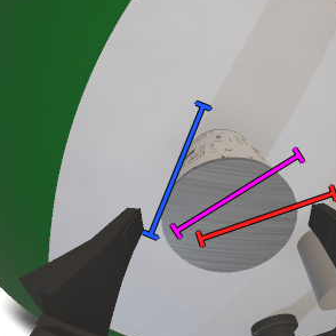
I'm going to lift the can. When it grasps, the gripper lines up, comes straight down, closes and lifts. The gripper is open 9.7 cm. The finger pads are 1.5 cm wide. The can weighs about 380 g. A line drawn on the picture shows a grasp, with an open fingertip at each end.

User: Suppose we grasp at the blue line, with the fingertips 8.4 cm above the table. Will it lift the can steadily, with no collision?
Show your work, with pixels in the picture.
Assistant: Open fingertips: (150, 235) and (203, 105)
Way in: clear.
The fingers overlap it by 2.6 cm from their tips.
They meet a corner or a slope.
That's too steep for friction to hold.
Answer: No
